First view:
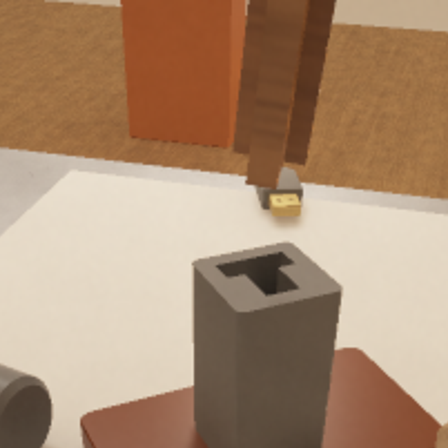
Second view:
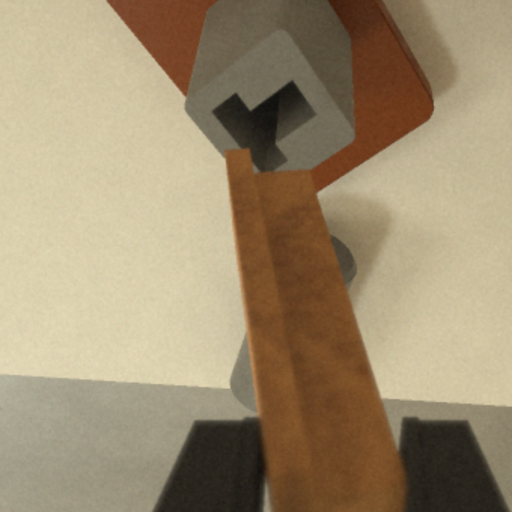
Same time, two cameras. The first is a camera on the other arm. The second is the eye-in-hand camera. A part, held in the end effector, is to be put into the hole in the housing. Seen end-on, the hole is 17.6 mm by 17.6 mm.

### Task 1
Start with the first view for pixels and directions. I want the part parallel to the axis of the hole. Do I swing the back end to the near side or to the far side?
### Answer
Far side

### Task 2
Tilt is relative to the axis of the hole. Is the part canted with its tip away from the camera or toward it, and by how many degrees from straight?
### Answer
Tip away from the camera, 9°

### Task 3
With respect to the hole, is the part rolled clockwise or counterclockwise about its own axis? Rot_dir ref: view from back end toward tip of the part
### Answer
Clockwise

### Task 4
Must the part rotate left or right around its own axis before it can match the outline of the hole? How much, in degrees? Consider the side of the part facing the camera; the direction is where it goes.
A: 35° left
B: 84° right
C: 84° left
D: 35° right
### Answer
D

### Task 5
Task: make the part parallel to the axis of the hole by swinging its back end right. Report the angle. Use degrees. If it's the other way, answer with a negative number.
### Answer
-5

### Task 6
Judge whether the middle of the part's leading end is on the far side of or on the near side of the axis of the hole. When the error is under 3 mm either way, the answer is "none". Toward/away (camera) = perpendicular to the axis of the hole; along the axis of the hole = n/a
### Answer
none

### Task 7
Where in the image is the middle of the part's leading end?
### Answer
(266, 167)

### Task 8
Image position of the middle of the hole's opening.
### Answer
(265, 274)

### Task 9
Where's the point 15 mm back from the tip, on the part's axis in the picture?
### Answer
(277, 92)

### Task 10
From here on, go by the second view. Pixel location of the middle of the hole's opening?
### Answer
(270, 122)

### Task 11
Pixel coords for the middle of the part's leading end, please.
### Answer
(269, 188)

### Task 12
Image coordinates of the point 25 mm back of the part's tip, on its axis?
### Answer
(283, 252)

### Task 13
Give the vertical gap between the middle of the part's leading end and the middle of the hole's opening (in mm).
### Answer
23.9

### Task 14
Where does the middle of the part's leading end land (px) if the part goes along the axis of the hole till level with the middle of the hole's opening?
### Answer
(274, 126)

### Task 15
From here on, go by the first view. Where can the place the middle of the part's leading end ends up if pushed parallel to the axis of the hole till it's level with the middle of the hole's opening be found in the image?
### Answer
(260, 275)

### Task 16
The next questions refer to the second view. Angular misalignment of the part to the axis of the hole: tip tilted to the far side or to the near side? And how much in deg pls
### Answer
7° to the far side

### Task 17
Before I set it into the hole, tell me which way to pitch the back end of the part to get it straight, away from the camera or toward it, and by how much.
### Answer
Away from the camera by 7°
